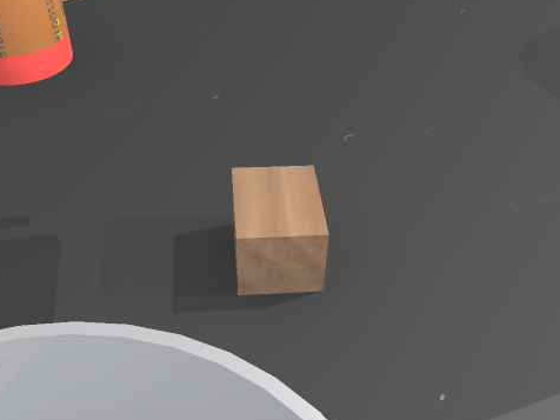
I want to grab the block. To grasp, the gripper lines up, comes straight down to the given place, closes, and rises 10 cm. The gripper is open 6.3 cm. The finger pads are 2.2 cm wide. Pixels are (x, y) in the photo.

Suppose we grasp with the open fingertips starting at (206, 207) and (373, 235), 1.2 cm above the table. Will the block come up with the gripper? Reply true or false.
true
